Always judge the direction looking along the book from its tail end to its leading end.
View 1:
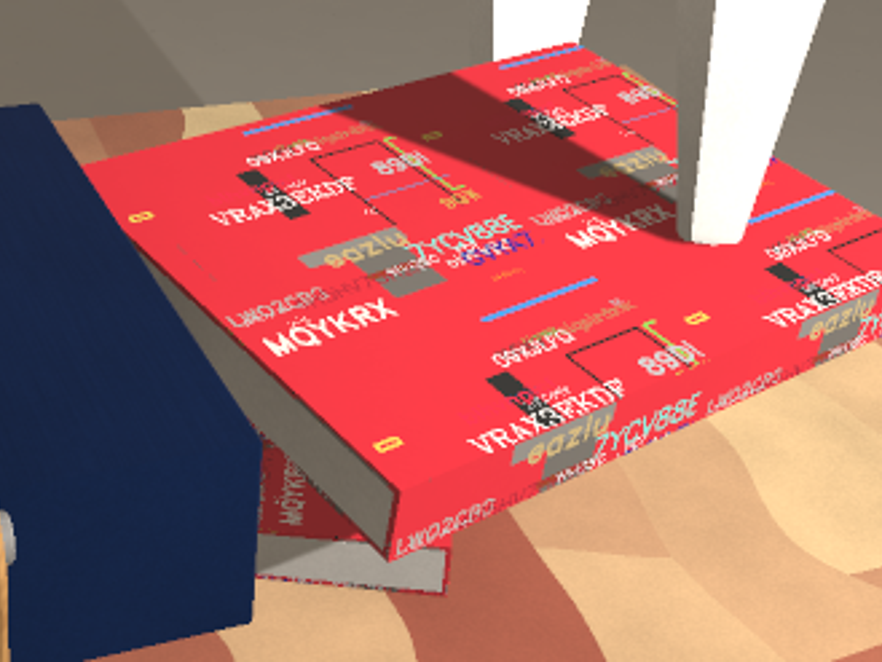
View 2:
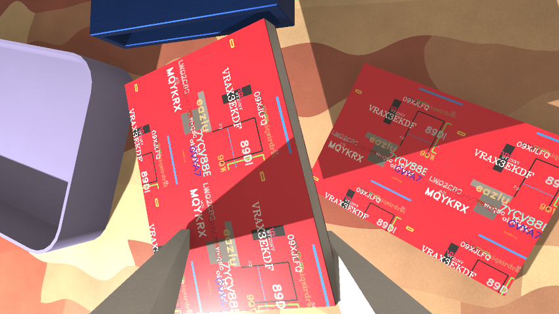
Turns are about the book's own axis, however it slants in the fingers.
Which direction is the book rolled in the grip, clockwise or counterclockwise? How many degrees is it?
counterclockwise, 30 degrees

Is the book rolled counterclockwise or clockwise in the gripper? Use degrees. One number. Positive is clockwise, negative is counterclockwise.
-30
